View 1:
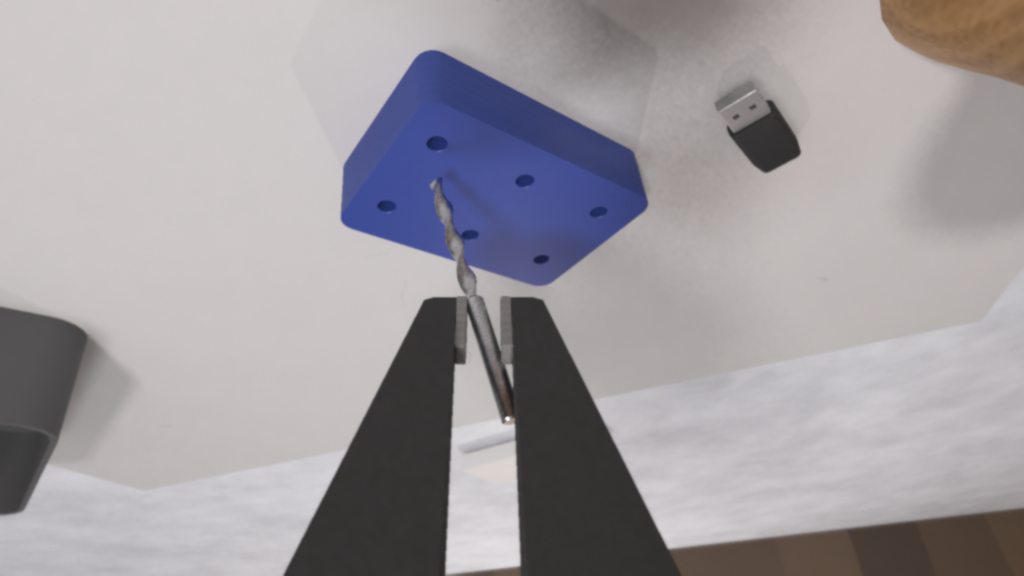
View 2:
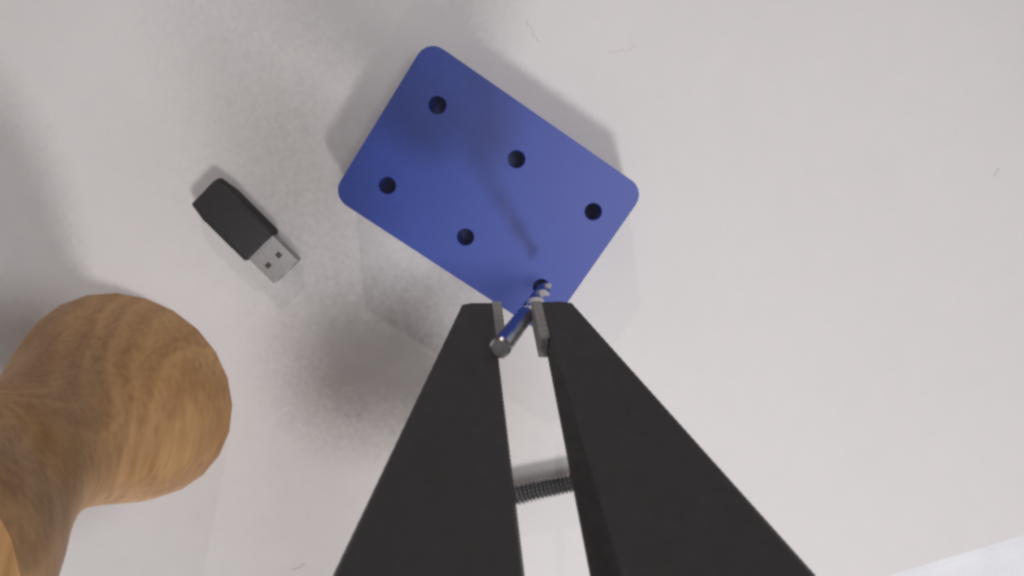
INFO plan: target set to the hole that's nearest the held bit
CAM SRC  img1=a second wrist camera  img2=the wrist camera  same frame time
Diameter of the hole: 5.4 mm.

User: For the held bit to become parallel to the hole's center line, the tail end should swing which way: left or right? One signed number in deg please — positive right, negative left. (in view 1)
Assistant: -11
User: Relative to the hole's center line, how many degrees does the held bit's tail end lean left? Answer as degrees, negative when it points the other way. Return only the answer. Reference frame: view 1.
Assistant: -11
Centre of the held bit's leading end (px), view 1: [436, 182]
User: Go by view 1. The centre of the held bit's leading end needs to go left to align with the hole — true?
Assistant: No
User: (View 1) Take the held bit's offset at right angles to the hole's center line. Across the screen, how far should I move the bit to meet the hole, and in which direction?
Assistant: 1 mm to the right
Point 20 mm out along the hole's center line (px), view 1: [440, 202]
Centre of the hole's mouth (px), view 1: [437, 144]
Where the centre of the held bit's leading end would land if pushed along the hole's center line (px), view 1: [434, 149]
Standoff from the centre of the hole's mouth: 12 mm
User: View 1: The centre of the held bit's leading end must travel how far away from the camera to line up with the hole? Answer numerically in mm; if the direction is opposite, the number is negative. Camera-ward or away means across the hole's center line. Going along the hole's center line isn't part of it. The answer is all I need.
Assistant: -2
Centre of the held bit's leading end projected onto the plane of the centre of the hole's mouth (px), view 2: [543, 281]
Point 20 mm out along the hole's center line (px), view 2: [544, 299]
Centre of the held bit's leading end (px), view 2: [545, 288]
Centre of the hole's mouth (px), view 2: [541, 287]
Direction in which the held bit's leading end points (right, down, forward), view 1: [-0.29, -0.81, 0.50]
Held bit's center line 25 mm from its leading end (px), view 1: [460, 259]
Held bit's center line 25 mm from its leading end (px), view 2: [532, 305]
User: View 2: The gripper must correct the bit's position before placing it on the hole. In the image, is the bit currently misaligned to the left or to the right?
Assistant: To the right
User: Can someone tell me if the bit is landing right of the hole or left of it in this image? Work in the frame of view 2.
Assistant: It's landing right of it.
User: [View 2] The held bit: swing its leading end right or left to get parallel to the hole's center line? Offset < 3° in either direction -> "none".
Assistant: Left
